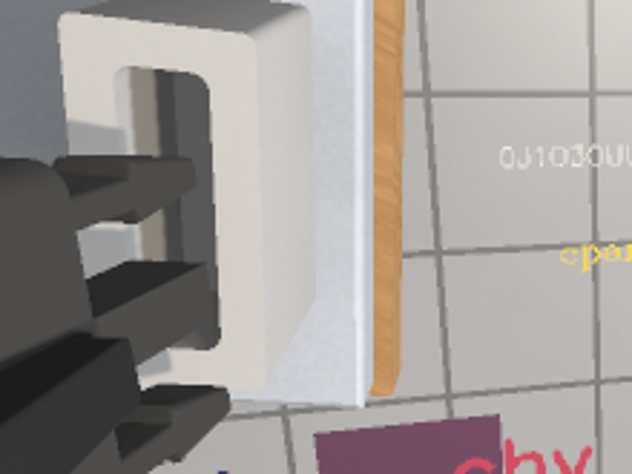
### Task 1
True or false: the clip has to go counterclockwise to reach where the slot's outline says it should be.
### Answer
False.
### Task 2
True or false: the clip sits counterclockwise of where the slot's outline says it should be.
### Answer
True.
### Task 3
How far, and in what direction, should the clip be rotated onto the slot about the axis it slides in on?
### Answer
6 degrees clockwise
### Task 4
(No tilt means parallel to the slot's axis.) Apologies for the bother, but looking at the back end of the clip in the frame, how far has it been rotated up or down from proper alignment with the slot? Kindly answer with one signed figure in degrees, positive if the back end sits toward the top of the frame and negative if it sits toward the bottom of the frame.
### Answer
+2°
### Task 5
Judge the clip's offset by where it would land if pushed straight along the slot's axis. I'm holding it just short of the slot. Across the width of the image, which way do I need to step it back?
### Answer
To the left.
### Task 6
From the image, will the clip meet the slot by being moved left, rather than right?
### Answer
Yes
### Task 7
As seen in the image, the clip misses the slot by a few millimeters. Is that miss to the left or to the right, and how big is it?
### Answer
To the right, 2.8 mm
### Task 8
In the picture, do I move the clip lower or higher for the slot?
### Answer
Move it higher in the picture.
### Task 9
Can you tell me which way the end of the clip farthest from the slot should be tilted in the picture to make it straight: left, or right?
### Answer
Right
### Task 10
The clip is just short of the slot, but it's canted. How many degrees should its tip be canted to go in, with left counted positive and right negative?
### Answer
+13°
